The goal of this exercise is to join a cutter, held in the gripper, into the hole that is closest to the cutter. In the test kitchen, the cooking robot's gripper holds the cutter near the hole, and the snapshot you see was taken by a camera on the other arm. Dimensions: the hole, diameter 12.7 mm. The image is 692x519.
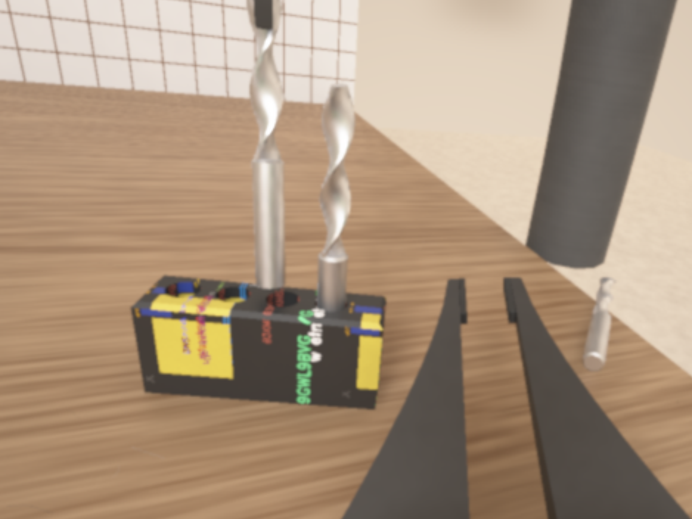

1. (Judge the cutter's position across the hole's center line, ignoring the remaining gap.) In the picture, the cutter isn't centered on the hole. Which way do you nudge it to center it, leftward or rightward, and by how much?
Rightward, 4 mm

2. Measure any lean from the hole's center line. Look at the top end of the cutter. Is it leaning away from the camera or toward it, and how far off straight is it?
Away from the camera, 9 degrees

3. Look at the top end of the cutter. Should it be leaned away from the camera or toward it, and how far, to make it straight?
Toward the camera, 9 degrees

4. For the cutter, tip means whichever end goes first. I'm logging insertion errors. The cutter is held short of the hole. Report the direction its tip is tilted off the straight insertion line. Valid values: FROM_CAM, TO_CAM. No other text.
TO_CAM

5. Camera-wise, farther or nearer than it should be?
Farther

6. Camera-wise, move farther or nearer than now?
Nearer
